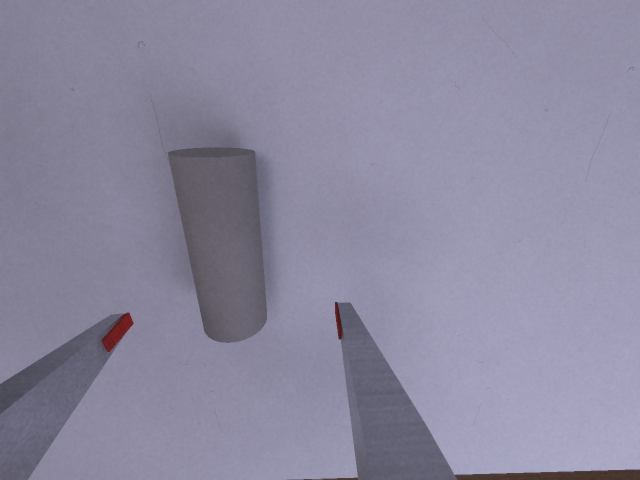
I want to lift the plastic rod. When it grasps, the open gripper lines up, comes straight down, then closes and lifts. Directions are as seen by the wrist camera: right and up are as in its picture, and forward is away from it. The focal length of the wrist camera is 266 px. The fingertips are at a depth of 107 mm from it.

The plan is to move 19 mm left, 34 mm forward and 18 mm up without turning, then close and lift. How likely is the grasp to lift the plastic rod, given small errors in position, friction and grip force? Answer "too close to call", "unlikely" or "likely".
unlikely
